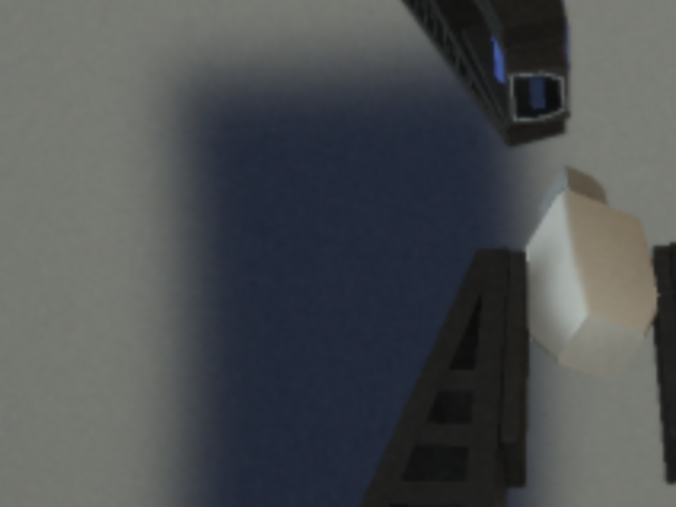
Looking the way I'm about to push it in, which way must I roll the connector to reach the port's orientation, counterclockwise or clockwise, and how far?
Counterclockwise, 31°.
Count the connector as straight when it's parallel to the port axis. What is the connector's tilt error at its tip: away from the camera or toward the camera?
The tip is off by 11° away from the camera.
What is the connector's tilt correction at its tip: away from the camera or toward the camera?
The tip needs 11° toward the camera.
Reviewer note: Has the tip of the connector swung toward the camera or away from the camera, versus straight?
The tip has swung 11° away from the camera.
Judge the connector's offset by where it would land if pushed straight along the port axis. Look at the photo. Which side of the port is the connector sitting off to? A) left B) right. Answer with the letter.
B
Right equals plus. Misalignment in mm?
3.3 mm
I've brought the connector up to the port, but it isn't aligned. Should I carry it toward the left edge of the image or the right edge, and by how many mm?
The left edge, 3.3 mm
